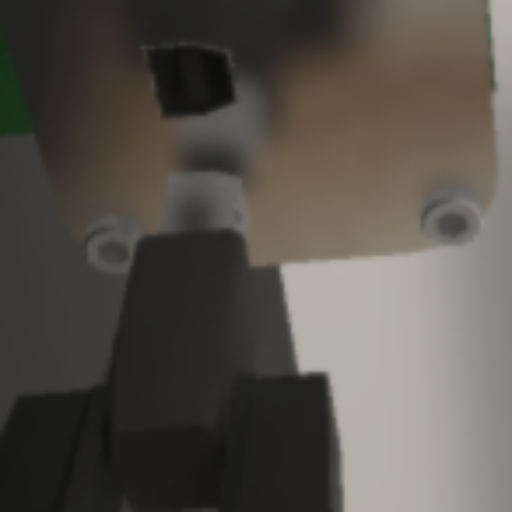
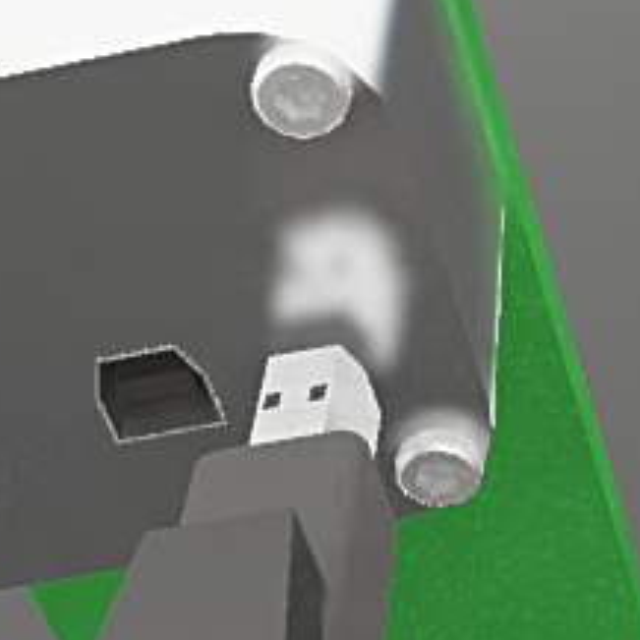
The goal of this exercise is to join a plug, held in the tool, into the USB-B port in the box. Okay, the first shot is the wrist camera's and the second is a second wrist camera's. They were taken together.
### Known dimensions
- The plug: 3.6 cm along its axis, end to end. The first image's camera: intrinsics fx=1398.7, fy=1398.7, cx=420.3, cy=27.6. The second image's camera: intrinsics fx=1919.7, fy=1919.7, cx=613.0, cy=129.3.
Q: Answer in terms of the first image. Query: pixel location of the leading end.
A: (210, 199)
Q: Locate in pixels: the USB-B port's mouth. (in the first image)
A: (193, 80)
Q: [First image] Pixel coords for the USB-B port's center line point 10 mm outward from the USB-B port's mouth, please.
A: (180, 140)
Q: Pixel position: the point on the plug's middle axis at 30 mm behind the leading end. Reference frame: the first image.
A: (178, 417)
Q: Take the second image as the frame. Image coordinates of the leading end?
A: (318, 385)
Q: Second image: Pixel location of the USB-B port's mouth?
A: (153, 393)
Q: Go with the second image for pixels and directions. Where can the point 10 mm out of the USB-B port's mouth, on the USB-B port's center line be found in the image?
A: (129, 480)
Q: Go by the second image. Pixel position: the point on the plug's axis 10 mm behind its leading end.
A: (301, 472)
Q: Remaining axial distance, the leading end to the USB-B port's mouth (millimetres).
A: 2.3 mm
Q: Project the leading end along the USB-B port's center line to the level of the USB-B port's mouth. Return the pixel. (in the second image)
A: (321, 365)
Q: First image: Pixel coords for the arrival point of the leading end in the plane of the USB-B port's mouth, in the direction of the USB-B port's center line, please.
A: (213, 185)
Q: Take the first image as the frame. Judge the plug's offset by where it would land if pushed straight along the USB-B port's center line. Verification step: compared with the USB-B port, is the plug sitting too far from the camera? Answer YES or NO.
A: YES
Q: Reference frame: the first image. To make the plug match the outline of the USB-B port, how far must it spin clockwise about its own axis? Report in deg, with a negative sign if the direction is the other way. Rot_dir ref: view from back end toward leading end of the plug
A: 0
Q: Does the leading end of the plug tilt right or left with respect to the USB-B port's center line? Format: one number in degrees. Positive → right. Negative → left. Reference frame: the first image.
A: -1
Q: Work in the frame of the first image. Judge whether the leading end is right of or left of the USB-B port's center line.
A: right
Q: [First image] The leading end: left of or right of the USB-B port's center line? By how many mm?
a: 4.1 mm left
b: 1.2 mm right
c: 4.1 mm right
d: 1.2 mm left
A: c
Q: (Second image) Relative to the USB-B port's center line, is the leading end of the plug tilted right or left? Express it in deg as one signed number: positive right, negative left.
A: 1
